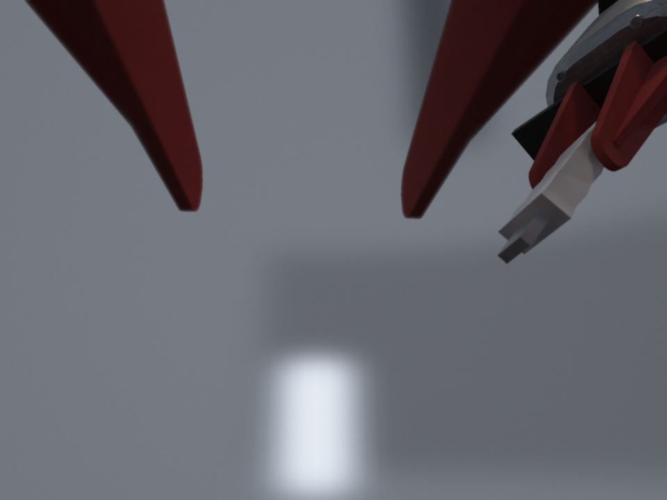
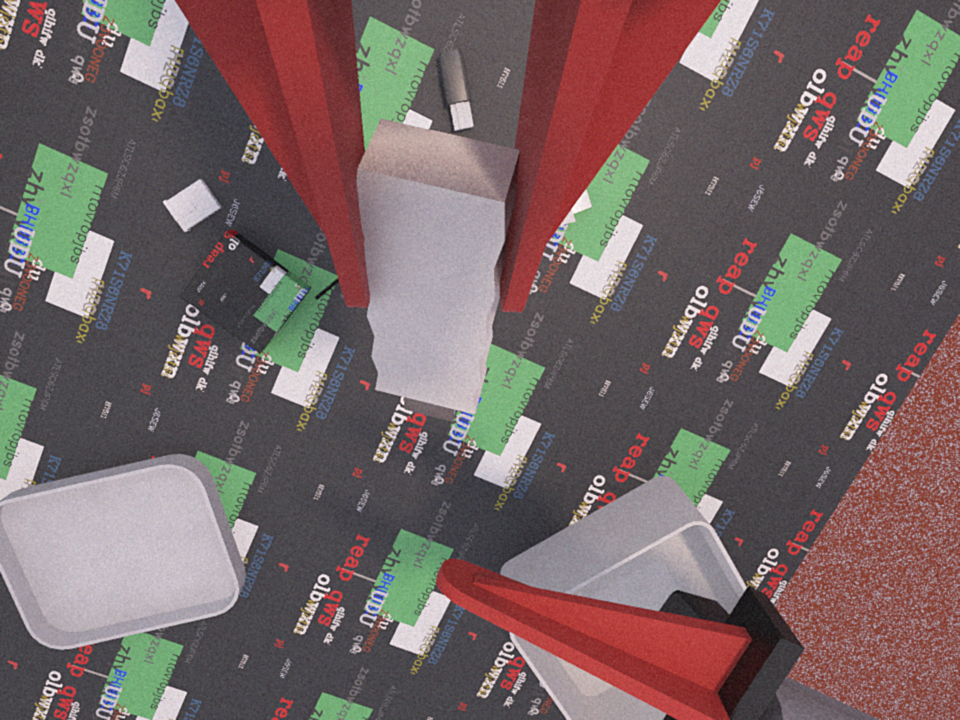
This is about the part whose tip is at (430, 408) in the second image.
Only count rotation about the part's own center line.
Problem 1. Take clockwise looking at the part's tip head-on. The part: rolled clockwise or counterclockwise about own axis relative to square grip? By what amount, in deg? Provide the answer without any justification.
counterclockwise, 13.8°
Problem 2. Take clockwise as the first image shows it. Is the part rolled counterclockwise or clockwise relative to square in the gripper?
counterclockwise
